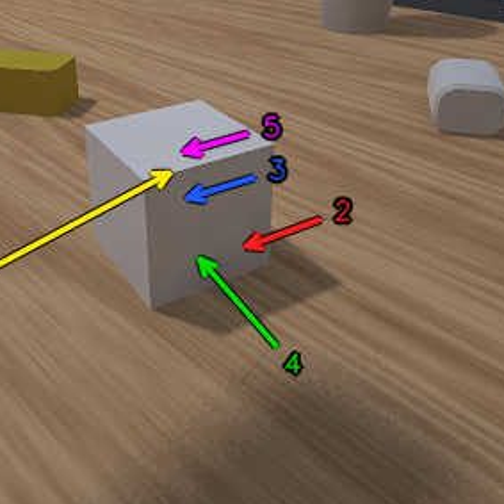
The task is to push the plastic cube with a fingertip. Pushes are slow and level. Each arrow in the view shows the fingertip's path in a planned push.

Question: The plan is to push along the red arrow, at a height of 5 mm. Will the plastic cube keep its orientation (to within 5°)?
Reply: No.
